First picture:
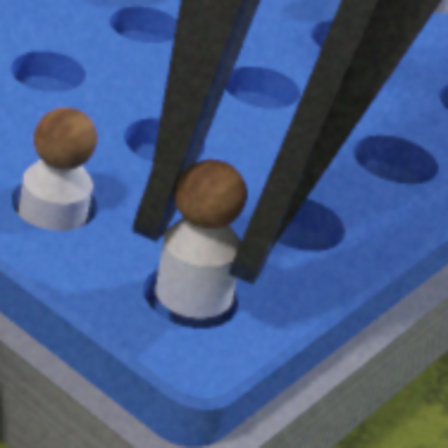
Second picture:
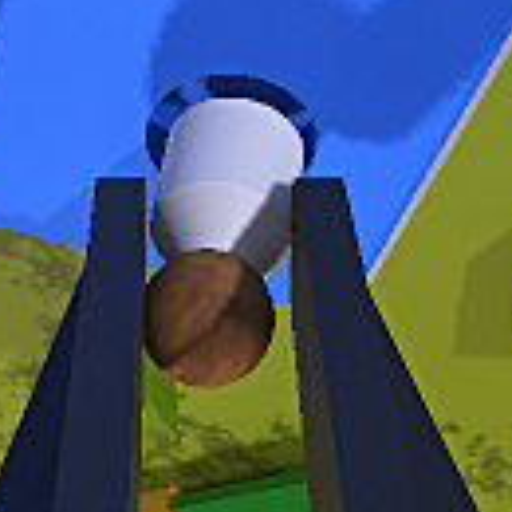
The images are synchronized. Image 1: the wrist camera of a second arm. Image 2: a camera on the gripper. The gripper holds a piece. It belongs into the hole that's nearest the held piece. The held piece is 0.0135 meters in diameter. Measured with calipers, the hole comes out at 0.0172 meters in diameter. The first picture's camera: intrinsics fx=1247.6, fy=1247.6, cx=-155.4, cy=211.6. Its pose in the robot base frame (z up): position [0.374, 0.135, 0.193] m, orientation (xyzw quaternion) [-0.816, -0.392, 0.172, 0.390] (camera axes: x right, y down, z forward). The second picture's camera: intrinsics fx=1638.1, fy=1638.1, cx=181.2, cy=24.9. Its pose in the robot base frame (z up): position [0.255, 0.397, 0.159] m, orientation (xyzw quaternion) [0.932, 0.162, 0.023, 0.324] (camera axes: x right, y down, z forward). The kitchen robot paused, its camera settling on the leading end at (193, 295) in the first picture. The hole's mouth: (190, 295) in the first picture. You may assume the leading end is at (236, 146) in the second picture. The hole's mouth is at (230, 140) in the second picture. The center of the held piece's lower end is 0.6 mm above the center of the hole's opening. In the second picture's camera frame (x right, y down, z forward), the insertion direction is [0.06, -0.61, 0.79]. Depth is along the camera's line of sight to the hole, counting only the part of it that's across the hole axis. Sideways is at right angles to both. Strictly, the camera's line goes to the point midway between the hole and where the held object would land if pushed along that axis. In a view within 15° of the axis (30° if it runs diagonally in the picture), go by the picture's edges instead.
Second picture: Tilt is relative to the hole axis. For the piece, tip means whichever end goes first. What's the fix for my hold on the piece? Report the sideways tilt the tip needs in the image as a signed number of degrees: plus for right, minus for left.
-4°
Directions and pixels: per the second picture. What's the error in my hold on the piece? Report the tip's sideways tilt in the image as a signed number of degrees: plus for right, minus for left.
4°
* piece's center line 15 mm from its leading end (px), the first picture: (204, 230)
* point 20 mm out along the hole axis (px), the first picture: (213, 211)
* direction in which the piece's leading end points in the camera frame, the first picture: [0.04, 0.80, 0.60]
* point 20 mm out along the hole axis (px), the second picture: (222, 288)
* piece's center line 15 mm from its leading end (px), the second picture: (217, 254)
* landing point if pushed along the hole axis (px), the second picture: (236, 142)
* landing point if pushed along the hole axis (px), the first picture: (192, 297)
